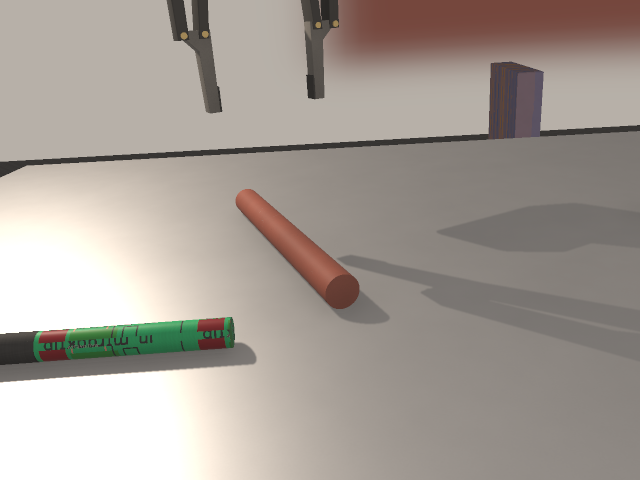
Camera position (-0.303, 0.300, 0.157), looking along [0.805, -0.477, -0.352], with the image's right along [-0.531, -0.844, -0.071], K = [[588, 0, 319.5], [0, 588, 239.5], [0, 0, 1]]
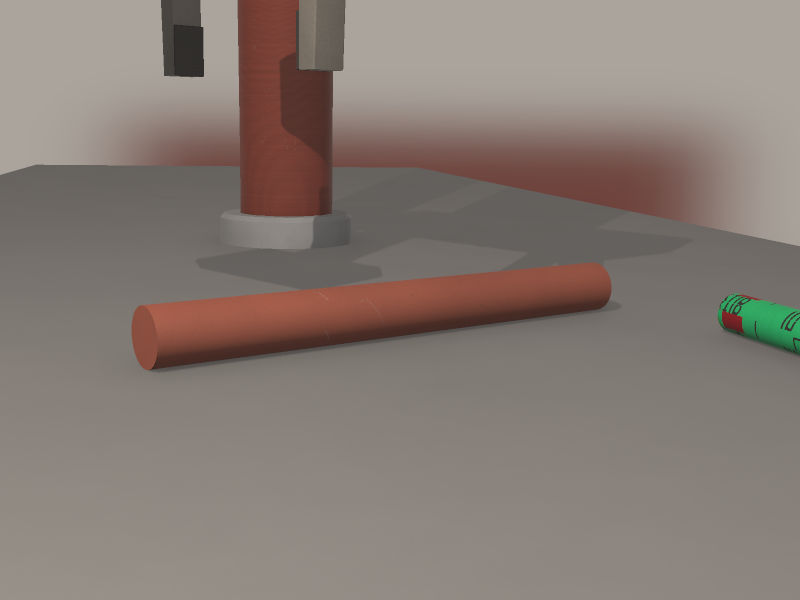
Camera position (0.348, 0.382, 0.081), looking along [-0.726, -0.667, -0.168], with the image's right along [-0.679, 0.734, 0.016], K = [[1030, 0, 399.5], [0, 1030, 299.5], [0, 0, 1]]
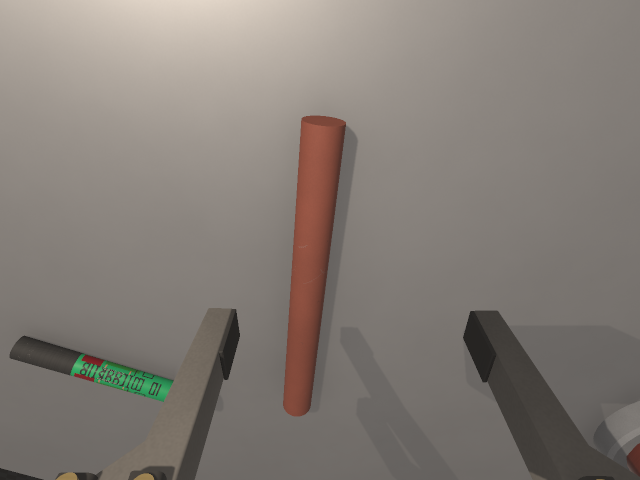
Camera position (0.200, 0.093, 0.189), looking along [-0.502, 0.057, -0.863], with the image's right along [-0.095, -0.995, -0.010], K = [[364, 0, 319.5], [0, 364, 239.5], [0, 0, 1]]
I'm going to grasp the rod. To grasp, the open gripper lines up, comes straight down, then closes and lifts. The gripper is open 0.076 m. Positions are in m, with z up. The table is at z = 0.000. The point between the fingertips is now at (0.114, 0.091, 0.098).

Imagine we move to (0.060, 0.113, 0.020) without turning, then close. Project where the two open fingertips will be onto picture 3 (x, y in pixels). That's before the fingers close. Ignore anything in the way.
(247, 301) and (375, 302)

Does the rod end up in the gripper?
No

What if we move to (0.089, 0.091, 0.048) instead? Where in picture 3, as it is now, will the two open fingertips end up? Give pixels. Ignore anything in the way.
(269, 289) and (426, 290)

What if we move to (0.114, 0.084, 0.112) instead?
(253, 354) and (508, 357)

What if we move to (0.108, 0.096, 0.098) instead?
(228, 334) and (451, 337)

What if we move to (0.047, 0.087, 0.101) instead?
(279, 445) and (461, 447)
